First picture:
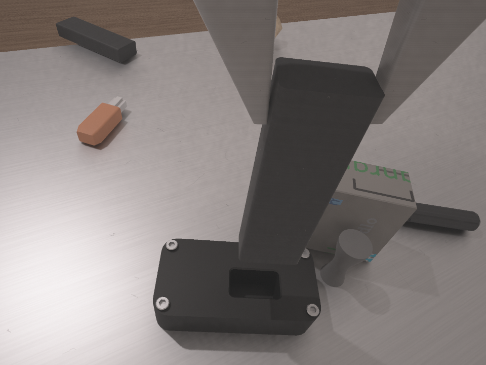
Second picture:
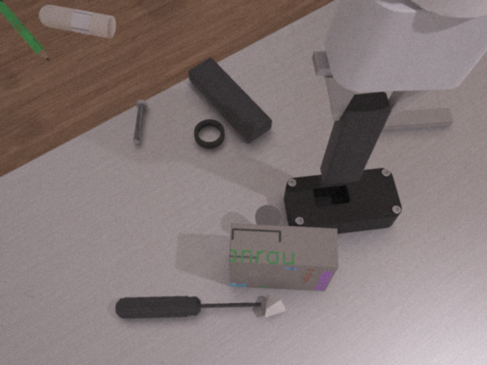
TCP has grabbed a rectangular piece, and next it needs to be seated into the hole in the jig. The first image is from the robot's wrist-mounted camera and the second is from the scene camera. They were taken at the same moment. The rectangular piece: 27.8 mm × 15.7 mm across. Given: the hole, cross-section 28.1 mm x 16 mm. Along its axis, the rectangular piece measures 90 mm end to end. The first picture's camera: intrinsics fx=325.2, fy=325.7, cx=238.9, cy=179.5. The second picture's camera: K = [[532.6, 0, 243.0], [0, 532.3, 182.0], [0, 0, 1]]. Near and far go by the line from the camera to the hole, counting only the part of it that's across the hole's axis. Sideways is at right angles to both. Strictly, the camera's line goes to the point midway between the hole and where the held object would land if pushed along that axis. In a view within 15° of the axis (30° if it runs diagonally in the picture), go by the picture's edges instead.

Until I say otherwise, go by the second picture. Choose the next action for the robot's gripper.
It's lined up and straight, so guide it straight in.
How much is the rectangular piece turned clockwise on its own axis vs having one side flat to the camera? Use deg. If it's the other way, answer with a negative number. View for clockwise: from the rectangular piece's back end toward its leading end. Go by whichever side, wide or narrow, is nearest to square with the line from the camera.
-30.3
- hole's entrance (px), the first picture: (255, 282)
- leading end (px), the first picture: (267, 248)
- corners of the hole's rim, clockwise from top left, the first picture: (230, 268), (278, 270), (281, 298), (230, 295)
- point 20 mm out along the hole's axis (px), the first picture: (261, 266)
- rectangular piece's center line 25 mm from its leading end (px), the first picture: (278, 217)
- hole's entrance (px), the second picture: (331, 195)
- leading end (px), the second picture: (339, 173)
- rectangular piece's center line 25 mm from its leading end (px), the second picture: (345, 157)
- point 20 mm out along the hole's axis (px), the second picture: (335, 184)
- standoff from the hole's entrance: 0.0380 m
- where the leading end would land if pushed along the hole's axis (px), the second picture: (331, 195)
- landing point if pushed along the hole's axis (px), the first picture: (255, 282)
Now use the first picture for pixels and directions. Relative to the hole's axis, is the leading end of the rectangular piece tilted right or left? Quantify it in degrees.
right, 0.2°
